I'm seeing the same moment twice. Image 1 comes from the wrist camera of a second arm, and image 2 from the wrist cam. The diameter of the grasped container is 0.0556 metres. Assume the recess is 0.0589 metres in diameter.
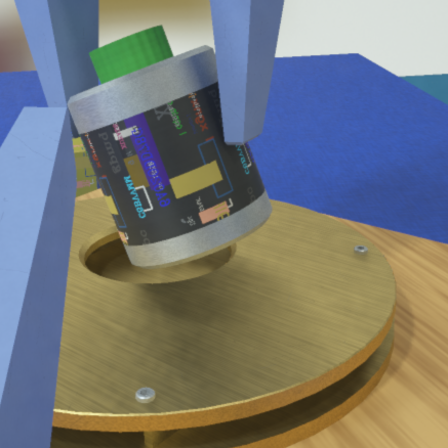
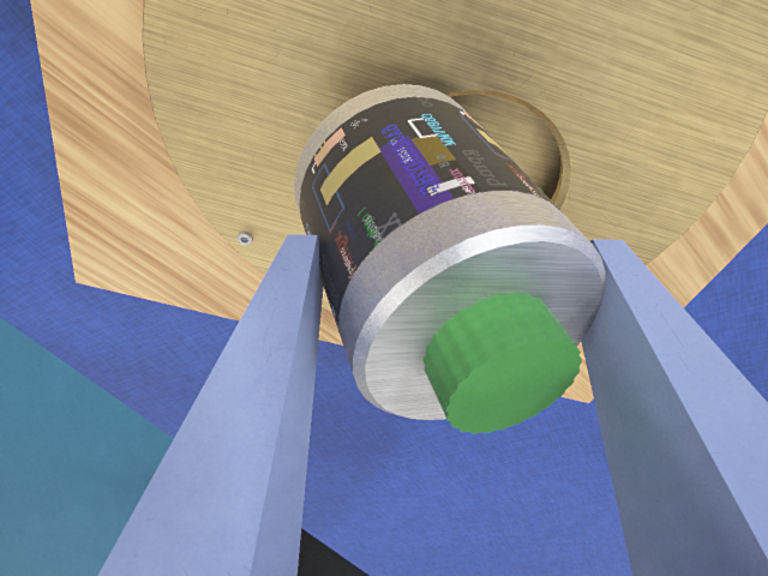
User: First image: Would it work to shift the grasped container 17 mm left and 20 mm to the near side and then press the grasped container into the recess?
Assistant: No. That move goes the wrong way. Tilt the grasped container's rear end 18° right and 10° to the near side, pivoting on its leading end. Shift the grasped container 17 mm left and 20 mm to the far side. Then slide it straight in.
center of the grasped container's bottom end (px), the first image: (202, 238)
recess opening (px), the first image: (157, 247)
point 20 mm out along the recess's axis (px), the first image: (154, 200)
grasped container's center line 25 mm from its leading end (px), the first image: (178, 175)
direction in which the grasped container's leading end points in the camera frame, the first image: [0.36, 0.92, 0.15]
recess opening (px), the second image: (467, 188)
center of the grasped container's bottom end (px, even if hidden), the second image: (388, 177)
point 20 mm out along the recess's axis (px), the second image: (471, 225)
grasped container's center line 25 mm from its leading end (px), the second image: (418, 227)
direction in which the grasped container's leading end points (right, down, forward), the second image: [-0.30, -0.66, 0.69]
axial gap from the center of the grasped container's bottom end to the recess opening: 12 mm
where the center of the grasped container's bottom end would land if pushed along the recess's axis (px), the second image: (390, 157)
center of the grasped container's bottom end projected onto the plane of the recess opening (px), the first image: (203, 267)
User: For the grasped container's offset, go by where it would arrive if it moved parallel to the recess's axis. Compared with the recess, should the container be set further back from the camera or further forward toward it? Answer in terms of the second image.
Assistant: Further back
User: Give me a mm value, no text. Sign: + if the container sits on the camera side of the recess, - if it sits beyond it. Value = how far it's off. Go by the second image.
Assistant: 12
